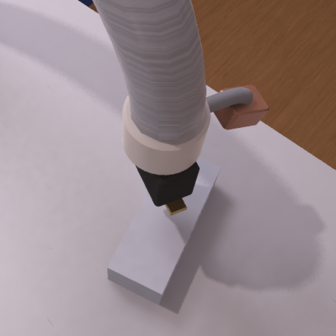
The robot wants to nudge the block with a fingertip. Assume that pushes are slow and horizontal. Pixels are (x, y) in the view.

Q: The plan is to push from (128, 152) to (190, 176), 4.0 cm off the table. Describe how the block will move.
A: It slides, and turns clockwise by about 20° (seen from above).
